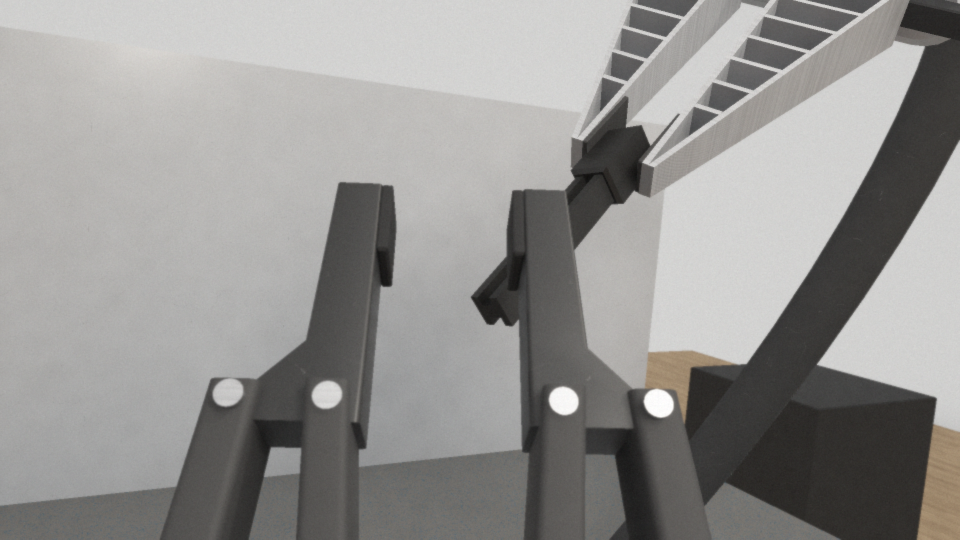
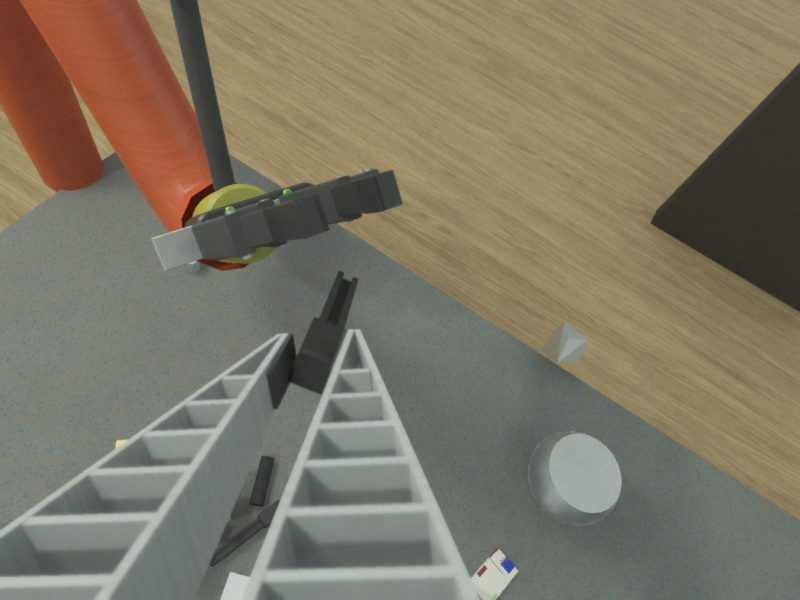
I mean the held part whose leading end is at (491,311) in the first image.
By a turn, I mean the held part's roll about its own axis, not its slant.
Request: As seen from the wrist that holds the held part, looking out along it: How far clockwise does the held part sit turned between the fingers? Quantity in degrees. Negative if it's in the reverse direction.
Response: 29

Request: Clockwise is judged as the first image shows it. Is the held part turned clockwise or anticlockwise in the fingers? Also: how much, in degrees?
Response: 29 degrees anticlockwise

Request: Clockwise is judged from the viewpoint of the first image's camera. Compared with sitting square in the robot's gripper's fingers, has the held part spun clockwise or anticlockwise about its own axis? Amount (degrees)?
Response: 29 degrees anticlockwise

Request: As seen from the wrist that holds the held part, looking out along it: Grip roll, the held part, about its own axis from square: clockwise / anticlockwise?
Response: clockwise
